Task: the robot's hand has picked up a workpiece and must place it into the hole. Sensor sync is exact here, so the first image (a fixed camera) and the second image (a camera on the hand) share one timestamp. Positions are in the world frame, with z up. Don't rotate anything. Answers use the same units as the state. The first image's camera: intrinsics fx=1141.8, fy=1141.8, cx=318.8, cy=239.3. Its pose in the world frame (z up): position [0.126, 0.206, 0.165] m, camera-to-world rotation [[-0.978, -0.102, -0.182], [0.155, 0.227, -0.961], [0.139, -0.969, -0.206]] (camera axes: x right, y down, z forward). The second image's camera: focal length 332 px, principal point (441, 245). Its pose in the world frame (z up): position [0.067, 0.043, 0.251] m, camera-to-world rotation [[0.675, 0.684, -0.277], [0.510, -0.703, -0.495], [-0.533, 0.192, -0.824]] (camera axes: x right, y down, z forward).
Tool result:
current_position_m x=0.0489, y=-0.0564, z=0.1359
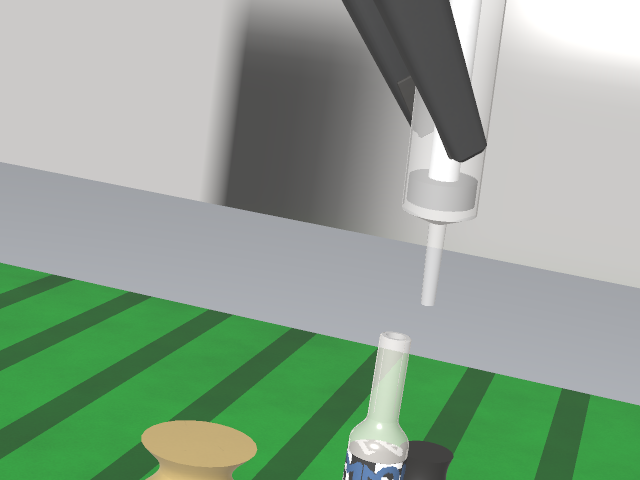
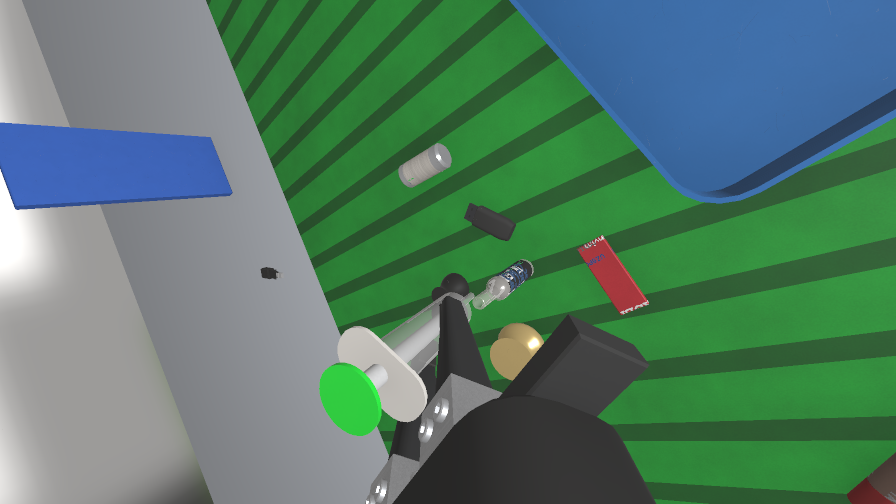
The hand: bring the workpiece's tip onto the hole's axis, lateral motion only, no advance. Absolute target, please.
x=0.0534, y=-0.0645, z=0.1359
